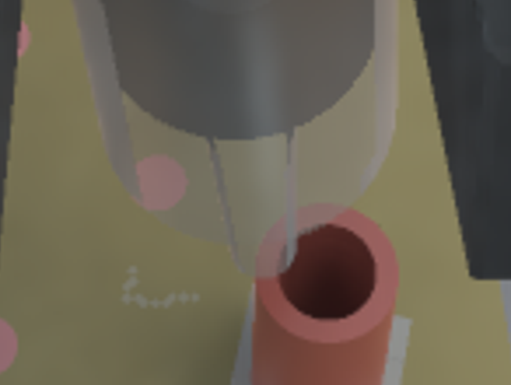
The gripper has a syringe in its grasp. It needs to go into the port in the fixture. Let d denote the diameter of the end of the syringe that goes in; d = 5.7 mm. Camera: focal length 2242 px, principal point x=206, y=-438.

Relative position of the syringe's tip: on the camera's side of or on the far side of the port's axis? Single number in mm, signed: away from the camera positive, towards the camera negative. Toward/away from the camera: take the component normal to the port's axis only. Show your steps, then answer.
Tip at x=262, y=246, port at x=326, y=271
Gap along the axis ≈ 4.7 mm
Pushed straight in, it lands at x=261, y=274
Its miss has a component of 8.3 px towards the camera
Scale that way ≈ 13.54 px/mm
Offset = 8.3 / 13.54 = 0.6 mm
So: -0.6
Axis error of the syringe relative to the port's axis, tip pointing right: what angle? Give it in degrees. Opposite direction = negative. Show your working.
Tip at x=262, y=246
30 mm back along its center line: x=240, y=40
If it were straight, that would be at x=271, y=40
The difference has a component of 31.1 px left
At about 16.8 px/mm, that's 31.1 / 16.8 = 1.9 mm
Its back end leans asin(1.9 / 30) = 4° that way, so its tip points right
So: 4
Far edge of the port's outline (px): x=329, y=224
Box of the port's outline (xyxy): [277, 224, 376, 320]
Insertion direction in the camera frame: [0.00, 0.64, 0.76]
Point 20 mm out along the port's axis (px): x=339, y=147
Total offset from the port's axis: 4.7 mm
